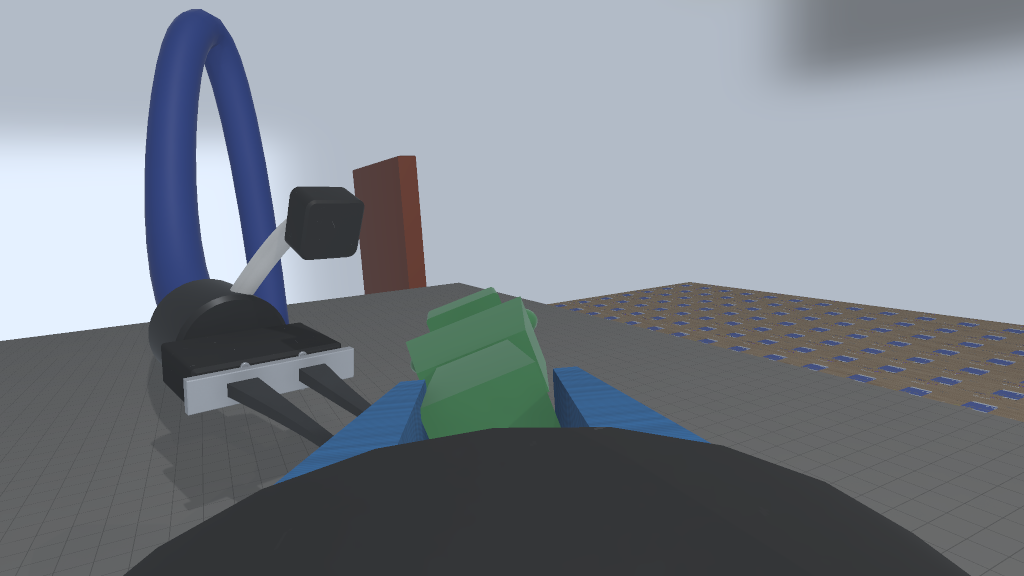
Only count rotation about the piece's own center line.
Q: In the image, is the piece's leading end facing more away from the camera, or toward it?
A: Away
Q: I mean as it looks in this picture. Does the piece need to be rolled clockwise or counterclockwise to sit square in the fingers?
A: Clockwise
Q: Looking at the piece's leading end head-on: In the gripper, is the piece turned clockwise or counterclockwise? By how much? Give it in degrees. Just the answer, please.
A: Clockwise, 17°
